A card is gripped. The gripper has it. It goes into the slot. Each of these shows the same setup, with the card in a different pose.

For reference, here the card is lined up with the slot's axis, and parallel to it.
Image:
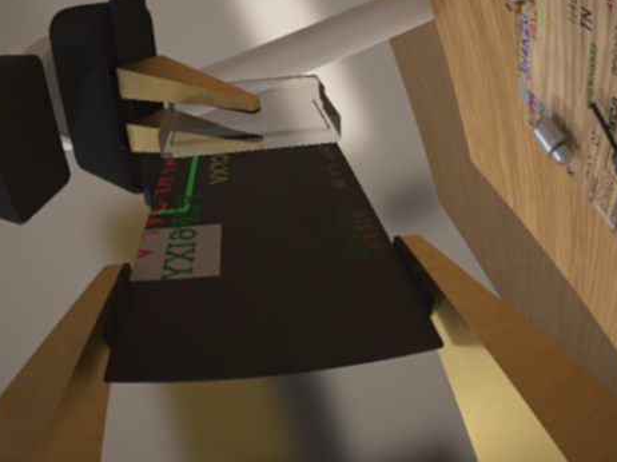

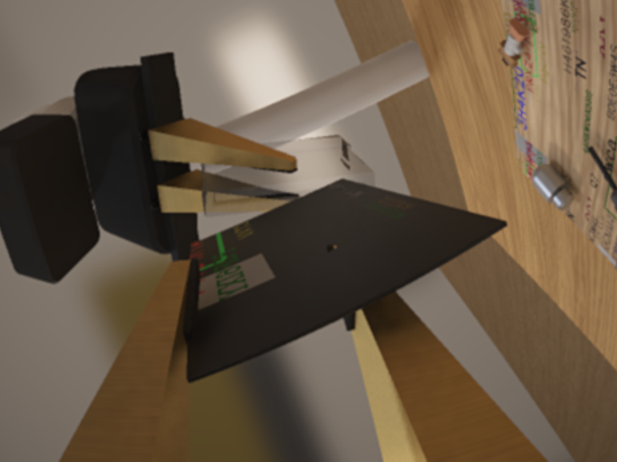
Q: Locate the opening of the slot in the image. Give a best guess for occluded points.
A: [291, 194]
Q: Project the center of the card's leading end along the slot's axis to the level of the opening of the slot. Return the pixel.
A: [264, 196]
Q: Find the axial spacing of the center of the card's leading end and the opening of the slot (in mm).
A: 14

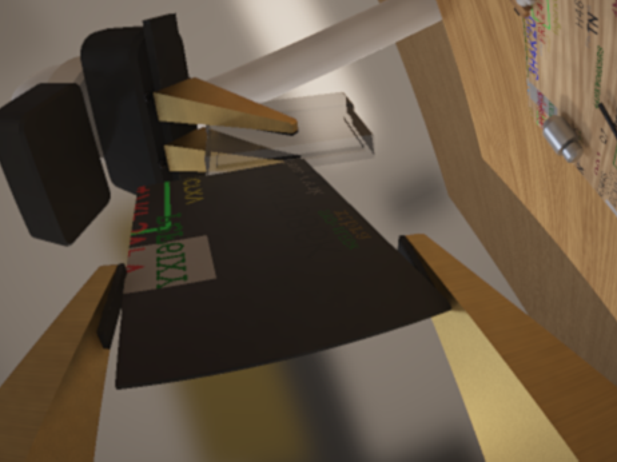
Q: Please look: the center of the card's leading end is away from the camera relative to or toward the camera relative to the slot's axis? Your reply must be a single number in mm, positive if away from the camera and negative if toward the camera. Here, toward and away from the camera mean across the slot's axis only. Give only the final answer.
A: -7
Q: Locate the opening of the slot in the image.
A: [291, 158]
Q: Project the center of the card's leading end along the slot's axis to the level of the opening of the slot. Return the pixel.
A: [223, 149]
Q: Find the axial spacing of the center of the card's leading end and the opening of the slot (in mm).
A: 20

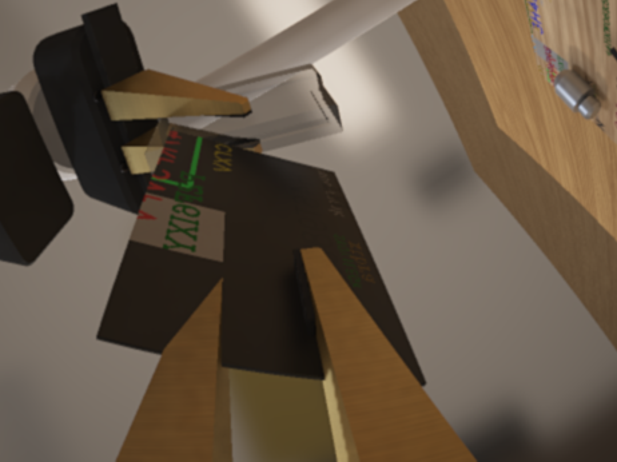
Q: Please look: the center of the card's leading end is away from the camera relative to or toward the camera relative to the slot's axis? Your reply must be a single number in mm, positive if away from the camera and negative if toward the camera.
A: 3
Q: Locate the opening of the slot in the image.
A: [243, 142]
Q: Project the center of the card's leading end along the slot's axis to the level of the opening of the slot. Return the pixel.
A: [254, 151]
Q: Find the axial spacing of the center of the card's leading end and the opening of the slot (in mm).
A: 0

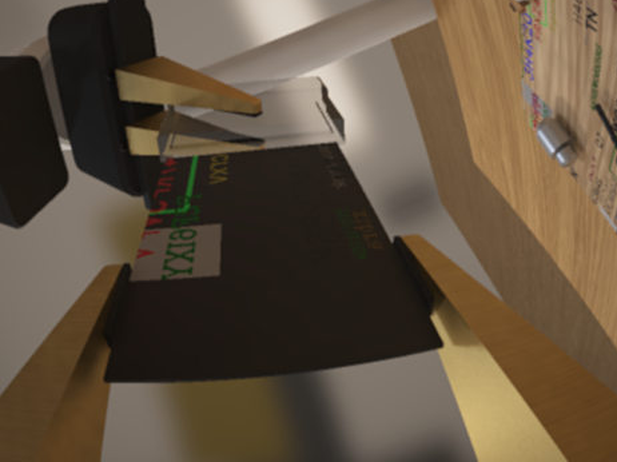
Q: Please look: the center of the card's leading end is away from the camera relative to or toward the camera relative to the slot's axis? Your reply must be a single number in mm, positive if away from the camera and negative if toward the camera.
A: 0
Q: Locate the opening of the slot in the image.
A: [251, 140]
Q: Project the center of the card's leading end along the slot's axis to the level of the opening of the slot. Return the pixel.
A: [250, 140]
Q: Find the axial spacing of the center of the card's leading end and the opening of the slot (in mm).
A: 9

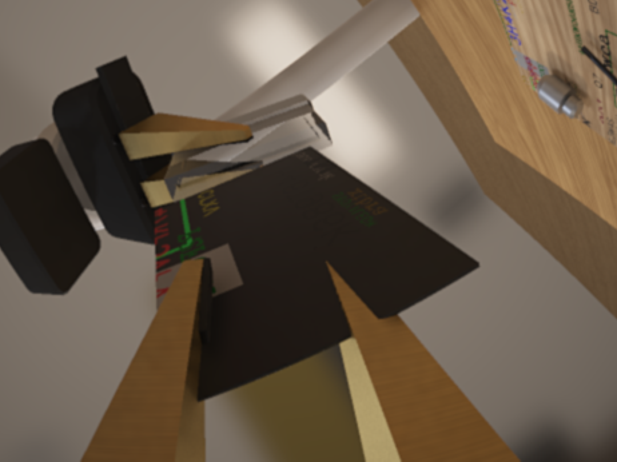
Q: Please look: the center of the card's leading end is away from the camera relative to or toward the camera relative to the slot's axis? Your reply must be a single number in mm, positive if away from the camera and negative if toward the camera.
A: -2
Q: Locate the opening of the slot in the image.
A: [248, 162]
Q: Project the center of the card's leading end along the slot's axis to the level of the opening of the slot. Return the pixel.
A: [232, 159]
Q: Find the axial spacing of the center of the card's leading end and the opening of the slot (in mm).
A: 20

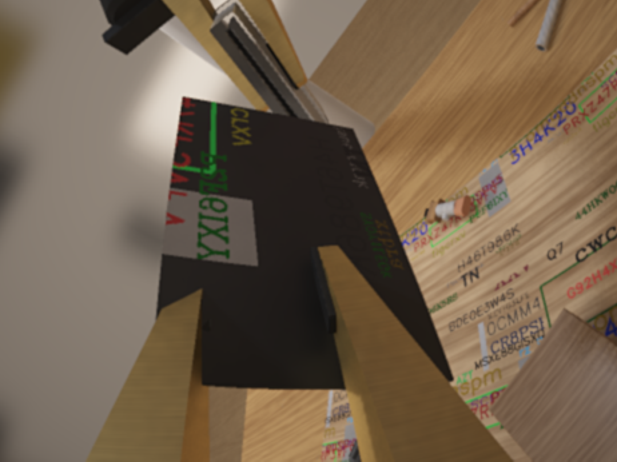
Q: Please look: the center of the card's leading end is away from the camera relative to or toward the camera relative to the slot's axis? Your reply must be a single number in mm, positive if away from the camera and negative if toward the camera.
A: 0
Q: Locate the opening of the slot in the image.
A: [279, 97]
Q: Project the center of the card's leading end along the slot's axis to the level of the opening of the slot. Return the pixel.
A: [269, 101]
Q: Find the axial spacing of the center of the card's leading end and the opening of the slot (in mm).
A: 12

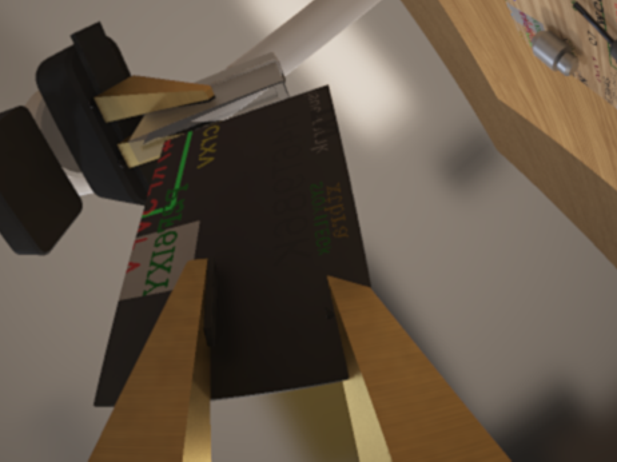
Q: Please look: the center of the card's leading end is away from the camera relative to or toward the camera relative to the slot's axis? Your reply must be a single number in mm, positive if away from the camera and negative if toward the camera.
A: -13
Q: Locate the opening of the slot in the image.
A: [208, 122]
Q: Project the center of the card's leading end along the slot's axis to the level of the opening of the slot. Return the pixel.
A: [242, 90]
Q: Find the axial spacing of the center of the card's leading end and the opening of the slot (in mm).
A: 29
